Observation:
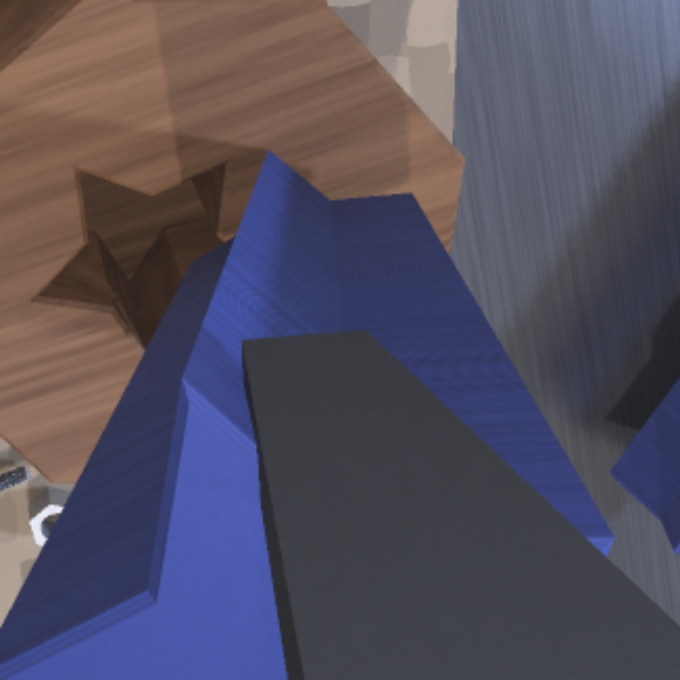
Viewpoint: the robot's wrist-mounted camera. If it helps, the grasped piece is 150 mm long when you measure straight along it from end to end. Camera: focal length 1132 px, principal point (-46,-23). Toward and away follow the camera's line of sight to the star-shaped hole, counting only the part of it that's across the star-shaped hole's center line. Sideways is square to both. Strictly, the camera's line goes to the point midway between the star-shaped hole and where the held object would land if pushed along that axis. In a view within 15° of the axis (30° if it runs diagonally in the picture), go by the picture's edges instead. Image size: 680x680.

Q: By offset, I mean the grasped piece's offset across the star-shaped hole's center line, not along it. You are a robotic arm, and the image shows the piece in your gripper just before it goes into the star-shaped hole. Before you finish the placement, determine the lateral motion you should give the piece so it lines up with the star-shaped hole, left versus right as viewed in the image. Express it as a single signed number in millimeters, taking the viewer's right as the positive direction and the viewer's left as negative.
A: -28 mm
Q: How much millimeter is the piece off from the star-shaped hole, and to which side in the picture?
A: 28 mm to the right
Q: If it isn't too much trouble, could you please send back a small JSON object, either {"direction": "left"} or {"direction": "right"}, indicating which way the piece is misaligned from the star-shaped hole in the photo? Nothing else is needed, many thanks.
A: {"direction": "right"}
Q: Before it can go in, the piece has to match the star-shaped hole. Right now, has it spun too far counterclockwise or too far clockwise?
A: clockwise
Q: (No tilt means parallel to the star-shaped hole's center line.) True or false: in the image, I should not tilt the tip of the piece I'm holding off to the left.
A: False
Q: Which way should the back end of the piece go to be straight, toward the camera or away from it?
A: Away from the camera, by 23.7°.
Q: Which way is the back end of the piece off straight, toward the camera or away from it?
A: Toward the camera, by 23.7°.
